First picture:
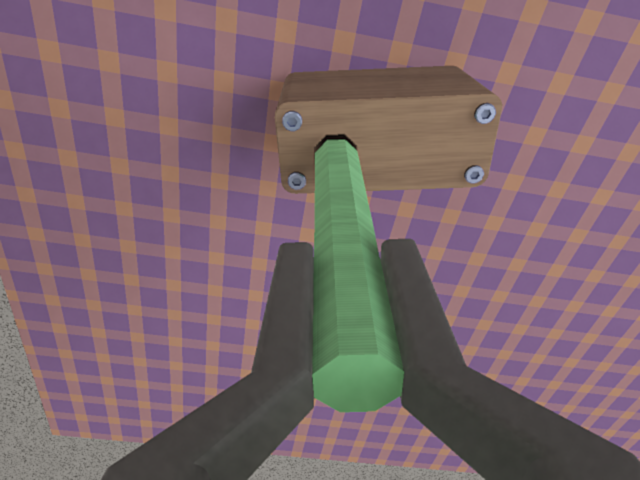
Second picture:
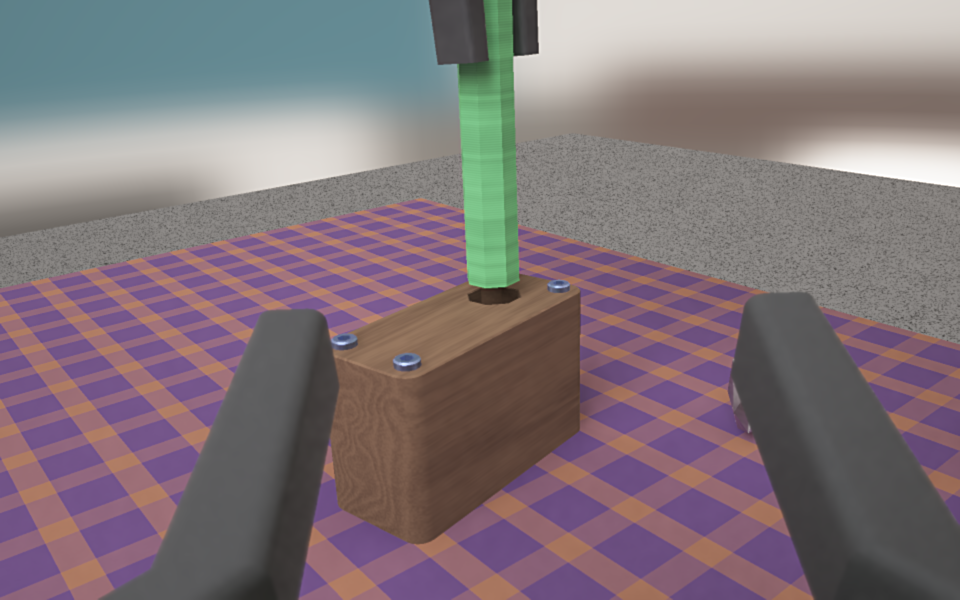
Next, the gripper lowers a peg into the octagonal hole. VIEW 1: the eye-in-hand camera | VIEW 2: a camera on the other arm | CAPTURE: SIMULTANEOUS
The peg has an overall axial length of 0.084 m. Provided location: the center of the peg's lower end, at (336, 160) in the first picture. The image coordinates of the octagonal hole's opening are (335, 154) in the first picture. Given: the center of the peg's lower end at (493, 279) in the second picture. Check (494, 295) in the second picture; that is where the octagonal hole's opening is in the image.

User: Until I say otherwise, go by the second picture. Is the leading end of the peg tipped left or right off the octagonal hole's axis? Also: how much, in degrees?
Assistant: 0°
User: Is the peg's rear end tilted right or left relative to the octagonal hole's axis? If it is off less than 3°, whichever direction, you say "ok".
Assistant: ok
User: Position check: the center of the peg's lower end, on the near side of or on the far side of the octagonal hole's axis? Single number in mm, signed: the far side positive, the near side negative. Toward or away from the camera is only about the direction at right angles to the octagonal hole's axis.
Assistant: 0.0
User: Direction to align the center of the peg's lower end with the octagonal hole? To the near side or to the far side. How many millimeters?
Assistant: 0.0 mm
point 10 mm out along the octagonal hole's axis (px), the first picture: (336, 167)
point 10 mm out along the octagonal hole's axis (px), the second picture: (492, 259)
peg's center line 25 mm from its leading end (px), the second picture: (489, 186)
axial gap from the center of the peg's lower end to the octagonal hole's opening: 4.6 mm
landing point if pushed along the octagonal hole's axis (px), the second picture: (493, 295)
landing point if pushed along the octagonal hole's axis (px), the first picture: (335, 154)
